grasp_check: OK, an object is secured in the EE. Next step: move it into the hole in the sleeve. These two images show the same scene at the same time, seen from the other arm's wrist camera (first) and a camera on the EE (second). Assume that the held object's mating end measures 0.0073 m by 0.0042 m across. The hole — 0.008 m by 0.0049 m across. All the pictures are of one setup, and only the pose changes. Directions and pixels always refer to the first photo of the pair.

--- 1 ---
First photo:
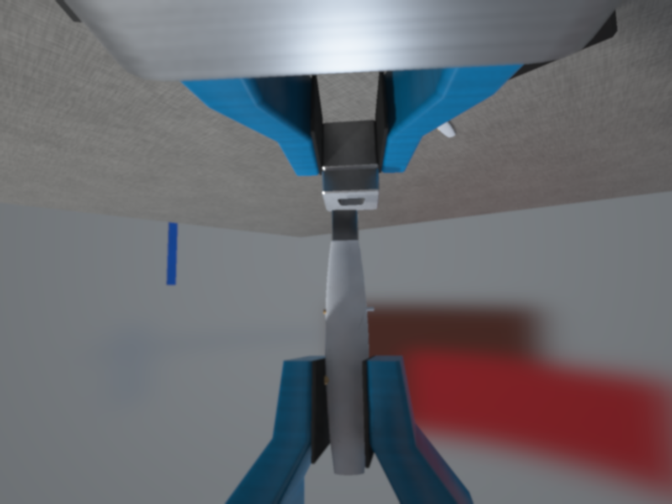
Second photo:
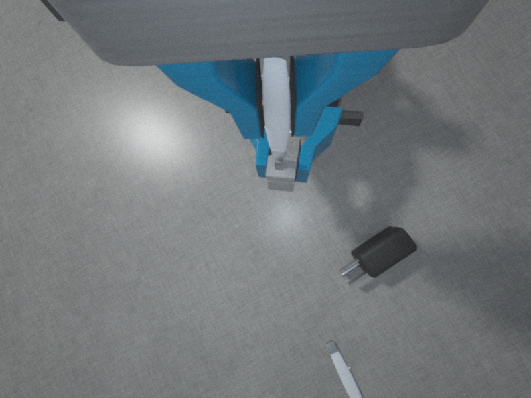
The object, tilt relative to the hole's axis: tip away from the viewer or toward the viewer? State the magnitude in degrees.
0°

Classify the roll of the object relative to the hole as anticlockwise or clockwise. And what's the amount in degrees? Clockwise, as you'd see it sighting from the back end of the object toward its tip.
4° clockwise

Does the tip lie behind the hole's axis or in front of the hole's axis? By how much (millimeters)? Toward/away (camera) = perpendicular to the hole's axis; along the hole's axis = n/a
3.0 mm in front

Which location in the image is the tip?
[344, 212]

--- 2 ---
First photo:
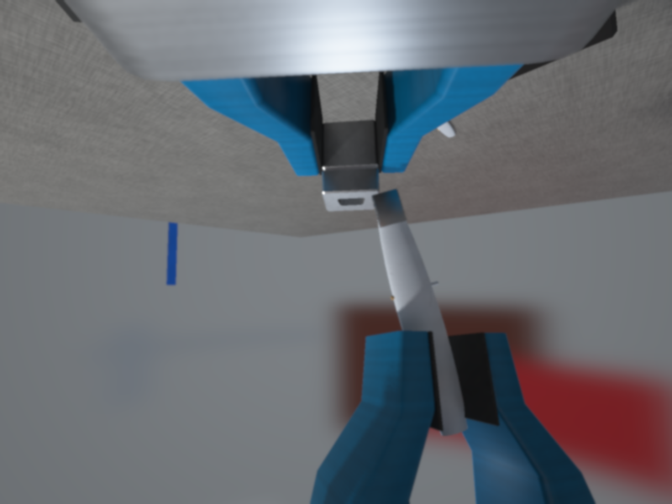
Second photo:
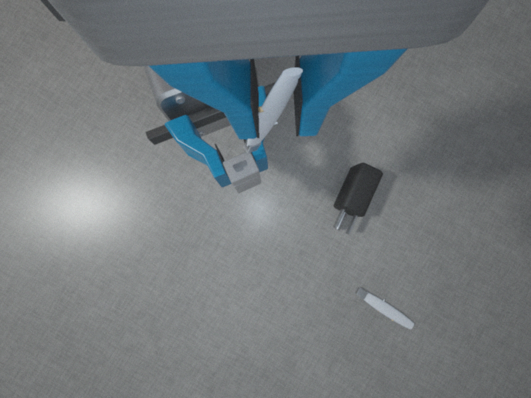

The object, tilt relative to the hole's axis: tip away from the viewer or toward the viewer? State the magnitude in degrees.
11° toward

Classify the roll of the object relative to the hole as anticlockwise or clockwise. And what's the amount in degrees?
2° clockwise

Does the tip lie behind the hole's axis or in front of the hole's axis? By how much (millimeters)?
6.3 mm in front

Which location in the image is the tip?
[383, 194]

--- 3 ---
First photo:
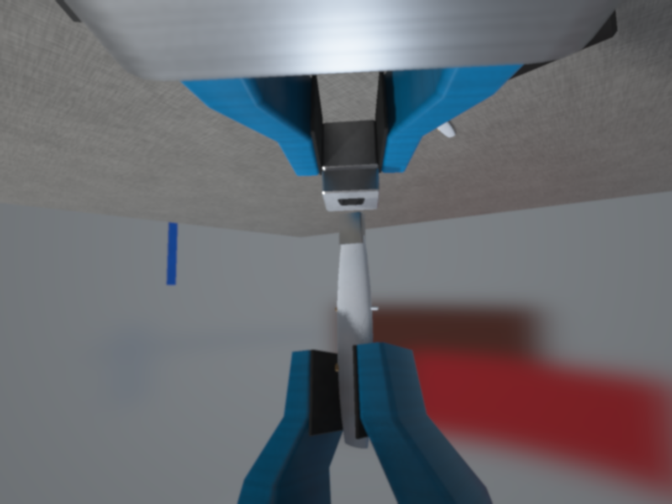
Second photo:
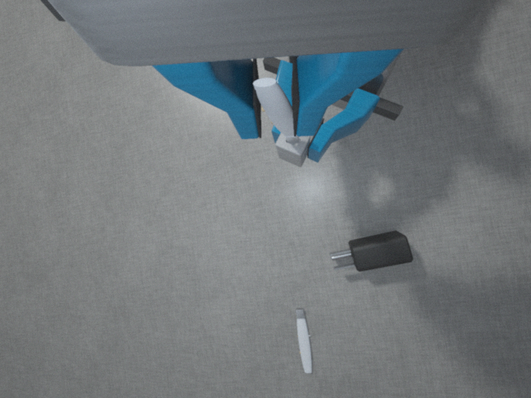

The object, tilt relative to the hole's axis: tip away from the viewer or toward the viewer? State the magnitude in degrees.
10° toward

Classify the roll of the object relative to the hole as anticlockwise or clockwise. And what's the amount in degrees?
24° anticlockwise

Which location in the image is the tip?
[352, 214]

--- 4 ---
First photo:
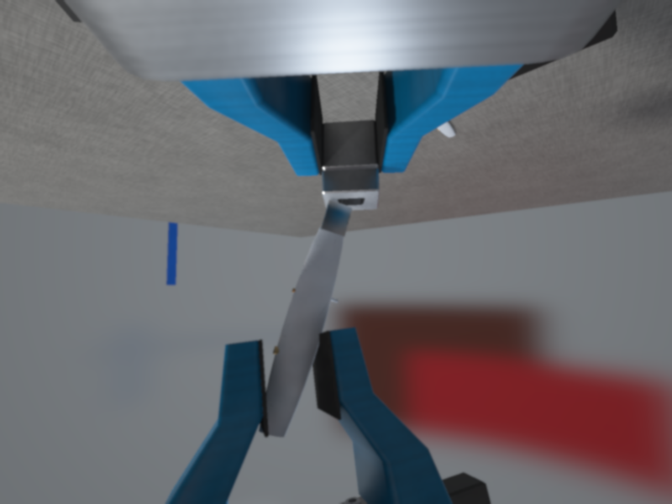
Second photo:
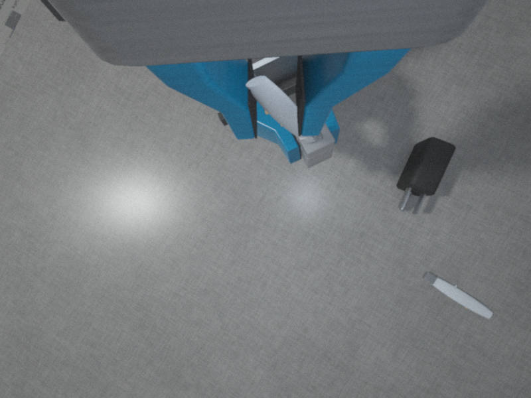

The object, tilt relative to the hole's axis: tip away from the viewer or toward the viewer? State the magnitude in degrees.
3° toward

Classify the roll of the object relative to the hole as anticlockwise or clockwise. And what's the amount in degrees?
19° clockwise

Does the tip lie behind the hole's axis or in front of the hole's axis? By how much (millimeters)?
0.0 mm

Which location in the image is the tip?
[339, 205]

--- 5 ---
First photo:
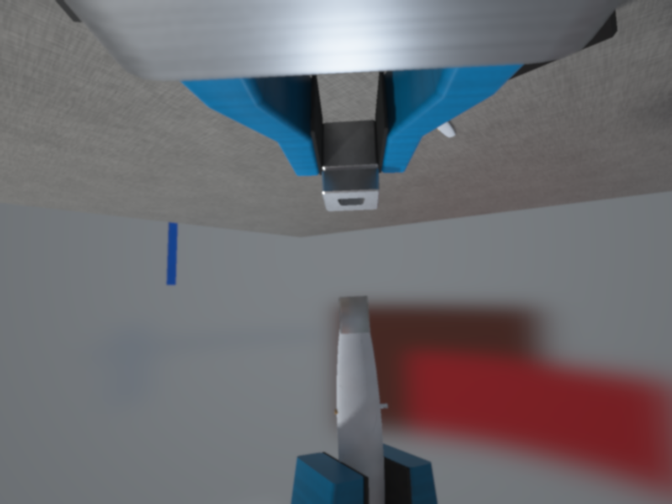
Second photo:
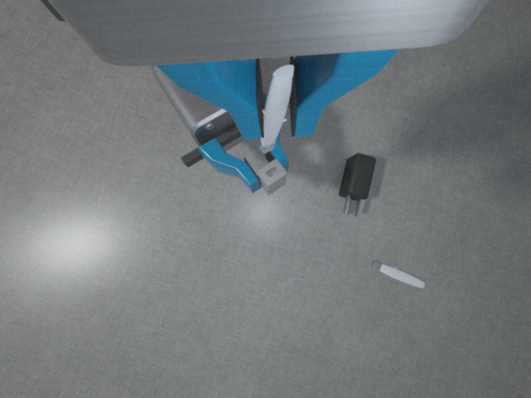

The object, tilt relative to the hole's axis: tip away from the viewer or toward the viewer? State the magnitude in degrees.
8° toward

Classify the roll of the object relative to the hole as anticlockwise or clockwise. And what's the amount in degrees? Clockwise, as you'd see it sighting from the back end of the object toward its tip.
6° clockwise

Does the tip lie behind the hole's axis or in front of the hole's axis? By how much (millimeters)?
3.9 mm in front

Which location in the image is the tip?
[352, 296]
